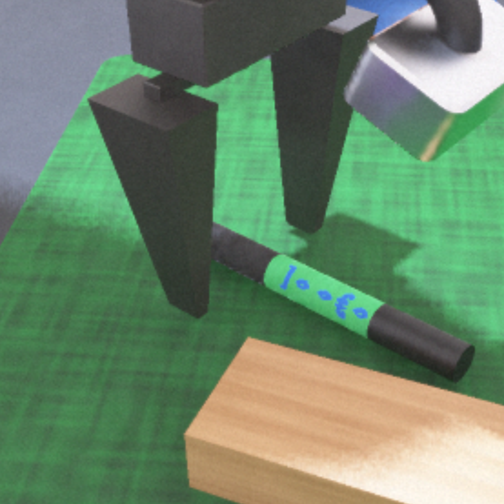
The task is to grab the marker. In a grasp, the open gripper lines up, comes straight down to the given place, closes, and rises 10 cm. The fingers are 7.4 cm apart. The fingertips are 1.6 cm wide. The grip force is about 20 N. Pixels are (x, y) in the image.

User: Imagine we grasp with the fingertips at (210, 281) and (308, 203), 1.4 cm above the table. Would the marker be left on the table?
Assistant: Yes
